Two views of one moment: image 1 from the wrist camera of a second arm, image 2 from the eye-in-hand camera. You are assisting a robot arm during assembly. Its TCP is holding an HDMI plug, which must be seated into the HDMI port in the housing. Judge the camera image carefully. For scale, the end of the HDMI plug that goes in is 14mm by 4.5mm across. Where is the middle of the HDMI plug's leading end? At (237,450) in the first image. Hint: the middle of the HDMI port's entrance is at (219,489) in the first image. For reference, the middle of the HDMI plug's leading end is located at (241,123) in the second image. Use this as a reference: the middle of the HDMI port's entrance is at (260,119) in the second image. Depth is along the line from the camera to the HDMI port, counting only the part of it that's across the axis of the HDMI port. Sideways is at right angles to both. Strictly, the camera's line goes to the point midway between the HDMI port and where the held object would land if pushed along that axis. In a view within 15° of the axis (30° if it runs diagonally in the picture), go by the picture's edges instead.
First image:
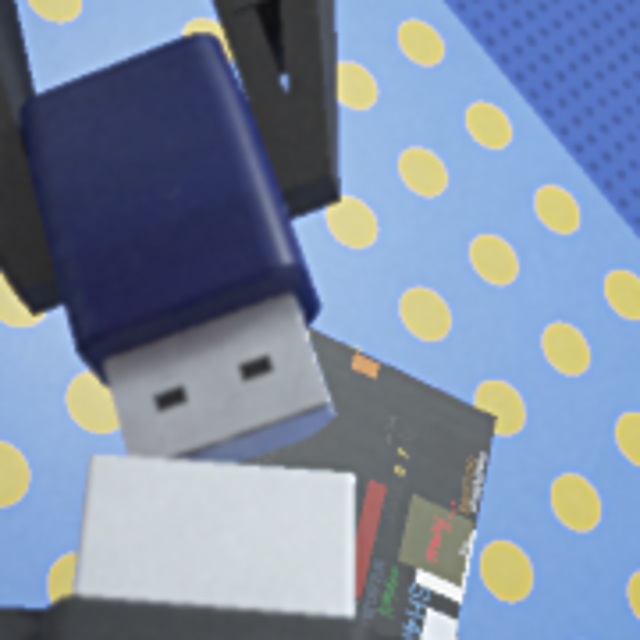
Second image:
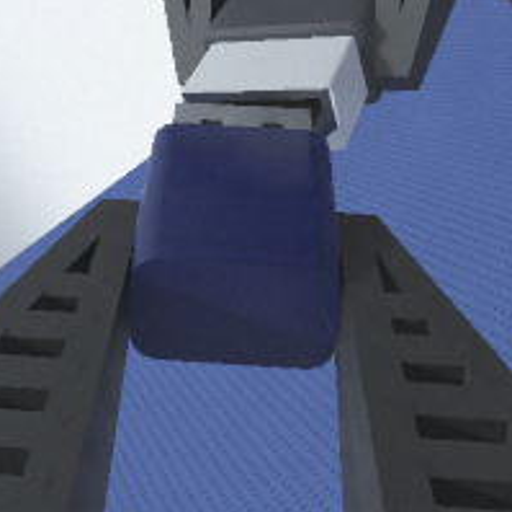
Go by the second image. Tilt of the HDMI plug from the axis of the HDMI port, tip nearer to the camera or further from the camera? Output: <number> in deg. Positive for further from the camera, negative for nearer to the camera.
14

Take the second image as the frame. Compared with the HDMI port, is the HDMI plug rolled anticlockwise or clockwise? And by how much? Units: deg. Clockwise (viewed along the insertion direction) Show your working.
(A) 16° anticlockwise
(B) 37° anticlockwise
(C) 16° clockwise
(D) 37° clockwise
Across its tip, its midline runs from (175,119) to (308,127)
Matched to the HDMI port, that would run from (177,136) to (306,110)
So it's rolled about 16° clockwise
So: C

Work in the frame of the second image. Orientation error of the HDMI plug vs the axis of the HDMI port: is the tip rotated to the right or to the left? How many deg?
13° left
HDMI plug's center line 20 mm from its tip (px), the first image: (164,210)
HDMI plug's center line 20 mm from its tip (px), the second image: (236,236)
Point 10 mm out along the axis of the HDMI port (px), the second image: (229,176)
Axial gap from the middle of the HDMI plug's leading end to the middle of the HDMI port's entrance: 2.4 mm
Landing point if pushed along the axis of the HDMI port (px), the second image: (249,110)
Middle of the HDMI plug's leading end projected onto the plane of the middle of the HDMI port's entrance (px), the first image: (235,483)
